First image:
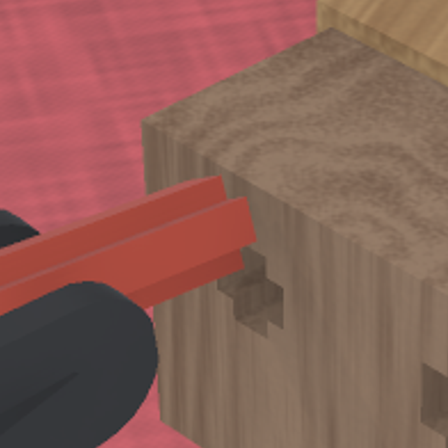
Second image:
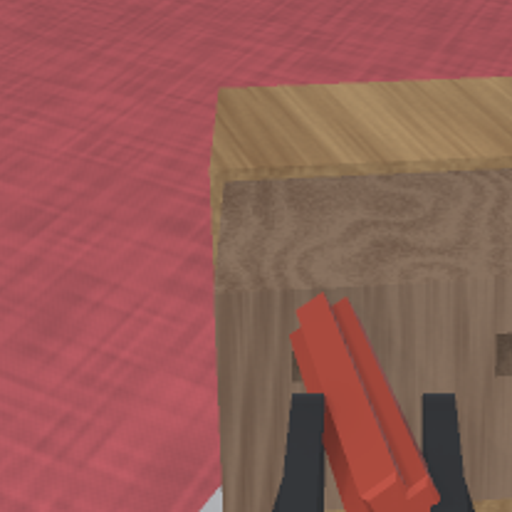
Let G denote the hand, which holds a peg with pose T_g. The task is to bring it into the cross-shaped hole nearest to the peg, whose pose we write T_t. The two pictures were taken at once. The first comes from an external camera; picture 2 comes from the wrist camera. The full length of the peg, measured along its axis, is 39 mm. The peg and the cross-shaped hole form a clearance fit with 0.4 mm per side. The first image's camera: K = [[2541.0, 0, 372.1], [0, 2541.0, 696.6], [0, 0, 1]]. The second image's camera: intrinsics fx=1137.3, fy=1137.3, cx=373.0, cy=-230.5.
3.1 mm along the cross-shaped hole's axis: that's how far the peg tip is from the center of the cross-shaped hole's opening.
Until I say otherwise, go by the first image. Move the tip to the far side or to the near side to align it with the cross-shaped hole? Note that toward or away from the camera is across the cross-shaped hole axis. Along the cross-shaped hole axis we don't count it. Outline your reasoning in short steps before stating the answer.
The first image: tip at (219, 222), cross-shaped hole at (249, 288)
The second image: tip at (324, 326), cross-shaped hole at (327, 365)
Let g be the gap along the axis, d the offset away from the first image's camera, and s the offset downward in the first image
s ≈ -6.5 mm
In the first image it looks -0.4 mm out along the axis: 0.84 g + 0.55 d + 0.01 s = -0.4
In the second image it looks -0.1 mm across the axis (right is positive): -0.76 d + 0.65 s = -0.1
Solving: g = 3.2 mm, d = -5.4 mm
Answer: far side

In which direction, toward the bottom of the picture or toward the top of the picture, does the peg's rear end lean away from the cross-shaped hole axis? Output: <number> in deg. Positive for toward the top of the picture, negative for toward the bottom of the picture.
4

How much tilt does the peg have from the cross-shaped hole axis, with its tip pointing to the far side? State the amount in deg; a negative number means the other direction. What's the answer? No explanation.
16

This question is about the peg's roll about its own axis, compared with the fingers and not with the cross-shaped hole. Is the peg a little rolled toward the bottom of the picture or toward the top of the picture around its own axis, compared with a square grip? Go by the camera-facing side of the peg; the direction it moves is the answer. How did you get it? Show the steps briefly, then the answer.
Across its tip, its midline runs from (209, 182) to (229, 263)
Square in the fingers, that would run from (225, 184) to (213, 260)
So it's rolled about 29° toward the top of the picture
Answer: up

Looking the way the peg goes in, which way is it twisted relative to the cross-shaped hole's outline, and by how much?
Counterclockwise, 27°

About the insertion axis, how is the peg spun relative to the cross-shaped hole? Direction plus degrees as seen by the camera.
CCW 27°

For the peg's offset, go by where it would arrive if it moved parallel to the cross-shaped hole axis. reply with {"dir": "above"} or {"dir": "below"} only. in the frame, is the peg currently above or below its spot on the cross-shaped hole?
{"dir": "above"}

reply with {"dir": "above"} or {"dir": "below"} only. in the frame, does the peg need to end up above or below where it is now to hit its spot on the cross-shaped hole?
{"dir": "below"}
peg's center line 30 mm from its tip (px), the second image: (379, 466)
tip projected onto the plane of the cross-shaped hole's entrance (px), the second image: (323, 309)
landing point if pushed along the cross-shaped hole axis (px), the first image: (244, 209)
